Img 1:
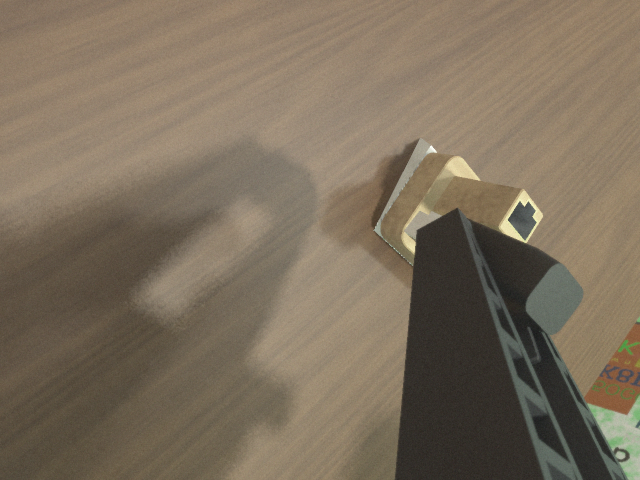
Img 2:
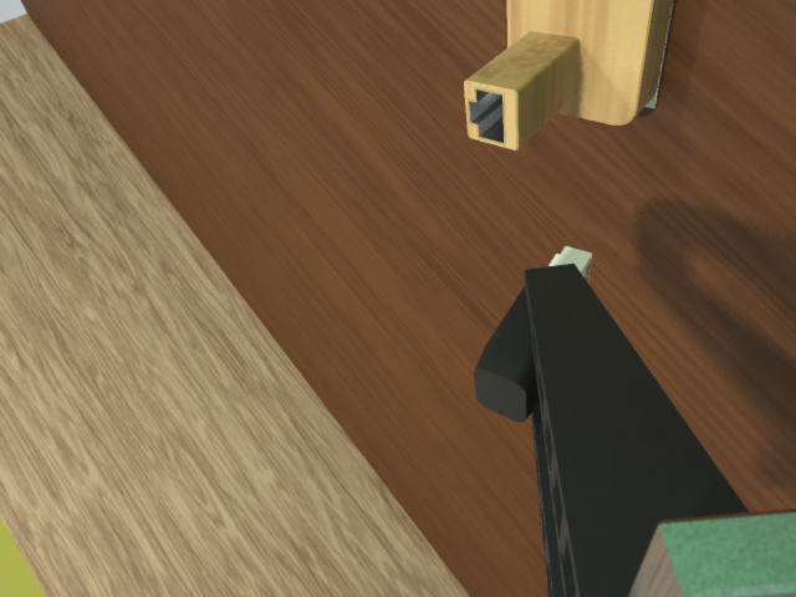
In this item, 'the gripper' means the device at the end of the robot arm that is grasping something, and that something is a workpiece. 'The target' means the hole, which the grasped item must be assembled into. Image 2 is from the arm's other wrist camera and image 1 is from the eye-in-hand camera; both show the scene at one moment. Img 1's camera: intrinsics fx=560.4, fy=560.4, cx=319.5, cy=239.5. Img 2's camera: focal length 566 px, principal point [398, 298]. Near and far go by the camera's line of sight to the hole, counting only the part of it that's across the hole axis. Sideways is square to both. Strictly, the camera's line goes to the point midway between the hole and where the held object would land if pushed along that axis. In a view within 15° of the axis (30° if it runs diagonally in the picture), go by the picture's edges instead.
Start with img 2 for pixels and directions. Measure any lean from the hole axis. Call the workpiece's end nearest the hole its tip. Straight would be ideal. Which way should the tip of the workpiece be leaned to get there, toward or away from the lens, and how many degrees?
Toward the lens, 3°
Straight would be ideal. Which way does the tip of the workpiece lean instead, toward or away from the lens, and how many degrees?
Away from the lens, 3°
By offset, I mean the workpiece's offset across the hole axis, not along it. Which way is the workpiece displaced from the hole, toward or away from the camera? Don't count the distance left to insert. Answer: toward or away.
away
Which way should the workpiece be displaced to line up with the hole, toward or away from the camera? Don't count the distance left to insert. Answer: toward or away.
toward
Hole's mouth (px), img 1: [522, 221]
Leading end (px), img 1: [423, 232]
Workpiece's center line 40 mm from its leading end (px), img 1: [543, 294]
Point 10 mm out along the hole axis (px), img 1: [550, 228]
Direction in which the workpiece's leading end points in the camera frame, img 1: [-0.46, -0.32, 0.83]
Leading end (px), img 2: [577, 266]
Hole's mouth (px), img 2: [490, 116]
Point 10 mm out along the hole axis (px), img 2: [465, 137]
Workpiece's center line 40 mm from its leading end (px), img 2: [506, 385]
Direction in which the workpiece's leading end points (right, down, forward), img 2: [0.54, -0.66, 0.51]
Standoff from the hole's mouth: 2.4 mm
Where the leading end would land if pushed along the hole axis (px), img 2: [582, 260]
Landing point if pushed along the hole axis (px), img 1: [417, 230]
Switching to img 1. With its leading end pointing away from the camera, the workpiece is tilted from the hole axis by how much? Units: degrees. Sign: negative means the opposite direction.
+3
